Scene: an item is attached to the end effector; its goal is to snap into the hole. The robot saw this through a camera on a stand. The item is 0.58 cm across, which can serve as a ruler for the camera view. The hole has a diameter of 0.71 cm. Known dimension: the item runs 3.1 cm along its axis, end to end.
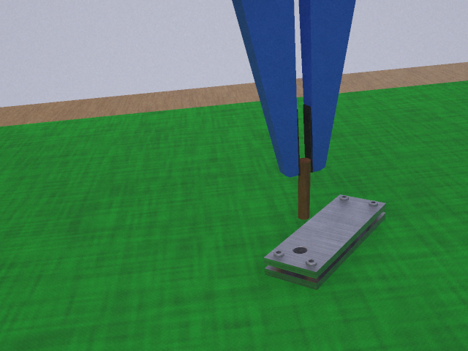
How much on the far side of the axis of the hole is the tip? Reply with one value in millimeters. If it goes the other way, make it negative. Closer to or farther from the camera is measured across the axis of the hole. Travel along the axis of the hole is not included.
-0.4
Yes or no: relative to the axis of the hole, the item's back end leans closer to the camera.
Yes
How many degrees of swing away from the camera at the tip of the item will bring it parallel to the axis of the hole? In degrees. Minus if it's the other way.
-5.1
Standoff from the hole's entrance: 18.9 mm
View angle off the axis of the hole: 60.8°
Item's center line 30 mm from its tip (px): (304, 162)
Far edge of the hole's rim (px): (299, 246)
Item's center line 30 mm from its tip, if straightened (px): (301, 160)
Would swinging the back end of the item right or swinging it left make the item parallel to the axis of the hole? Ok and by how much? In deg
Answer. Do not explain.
Left, 2.6°
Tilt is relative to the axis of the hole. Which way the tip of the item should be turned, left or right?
It should be turned to the right.
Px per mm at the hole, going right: 2.0
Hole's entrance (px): (300, 250)
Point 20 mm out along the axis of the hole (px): (298, 214)
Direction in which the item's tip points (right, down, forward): [0.04, 0.89, 0.45]
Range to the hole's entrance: 28.8 cm
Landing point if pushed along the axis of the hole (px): (304, 250)
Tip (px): (303, 216)
